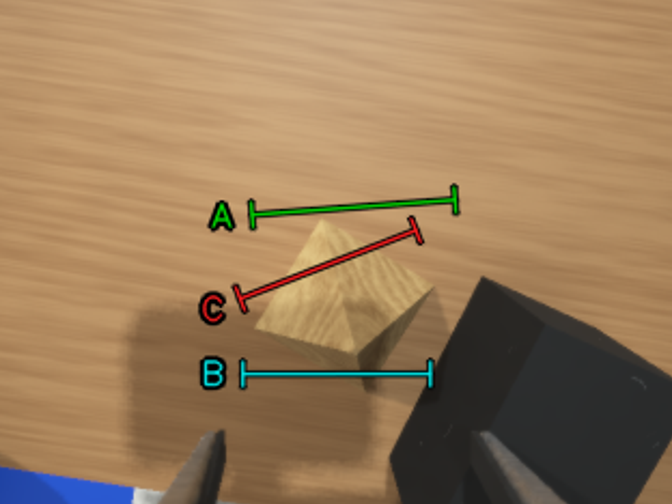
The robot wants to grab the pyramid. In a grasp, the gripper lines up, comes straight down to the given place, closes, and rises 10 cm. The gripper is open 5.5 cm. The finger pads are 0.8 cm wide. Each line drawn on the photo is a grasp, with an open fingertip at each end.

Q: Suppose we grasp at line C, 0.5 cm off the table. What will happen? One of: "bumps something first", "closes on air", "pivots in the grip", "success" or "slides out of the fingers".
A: slides out of the fingers
